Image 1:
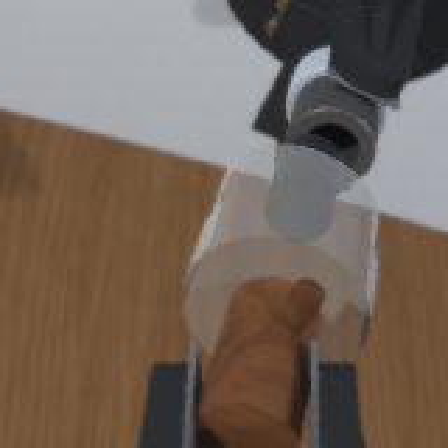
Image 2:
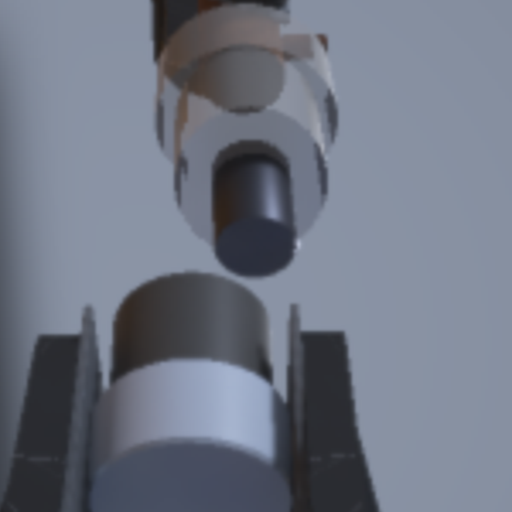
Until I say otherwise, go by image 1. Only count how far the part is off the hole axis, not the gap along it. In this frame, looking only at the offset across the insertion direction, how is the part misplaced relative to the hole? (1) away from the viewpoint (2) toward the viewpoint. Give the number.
2
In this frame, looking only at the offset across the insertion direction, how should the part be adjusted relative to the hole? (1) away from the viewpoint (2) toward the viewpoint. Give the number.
1
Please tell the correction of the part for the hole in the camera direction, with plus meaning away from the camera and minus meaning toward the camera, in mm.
+9.0 mm
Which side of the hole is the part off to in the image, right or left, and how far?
Left, 3.1 mm
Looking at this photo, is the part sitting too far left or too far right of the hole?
It's sitting too far left.
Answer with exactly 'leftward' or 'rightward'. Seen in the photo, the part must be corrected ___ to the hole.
rightward
